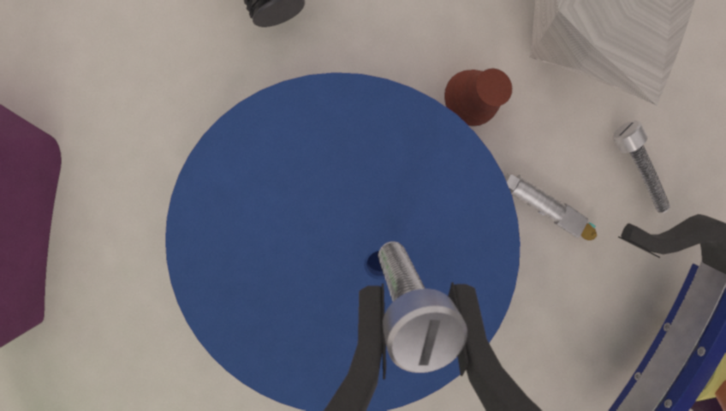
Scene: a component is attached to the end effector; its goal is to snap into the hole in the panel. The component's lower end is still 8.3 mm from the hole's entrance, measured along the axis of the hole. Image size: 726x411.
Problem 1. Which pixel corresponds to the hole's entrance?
(380, 264)
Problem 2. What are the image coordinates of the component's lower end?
(391, 253)
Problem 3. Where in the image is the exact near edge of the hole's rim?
(378, 251)
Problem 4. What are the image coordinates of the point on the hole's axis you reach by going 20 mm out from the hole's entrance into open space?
(382, 282)
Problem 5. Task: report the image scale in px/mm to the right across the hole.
2.6
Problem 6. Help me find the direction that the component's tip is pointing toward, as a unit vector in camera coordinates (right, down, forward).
[-0.08, -0.25, 0.97]
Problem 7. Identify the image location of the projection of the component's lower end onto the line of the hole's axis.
(381, 271)
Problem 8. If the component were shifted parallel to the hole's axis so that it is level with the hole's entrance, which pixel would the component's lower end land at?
(390, 247)
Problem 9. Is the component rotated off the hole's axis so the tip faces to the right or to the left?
Left
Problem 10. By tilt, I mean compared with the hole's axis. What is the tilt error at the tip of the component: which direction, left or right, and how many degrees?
Left, 5°
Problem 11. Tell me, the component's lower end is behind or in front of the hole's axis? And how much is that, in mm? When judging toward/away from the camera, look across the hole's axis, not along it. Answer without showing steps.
6.1 mm in front
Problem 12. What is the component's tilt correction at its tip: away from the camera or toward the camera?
The tip needs 6° away from the camera.
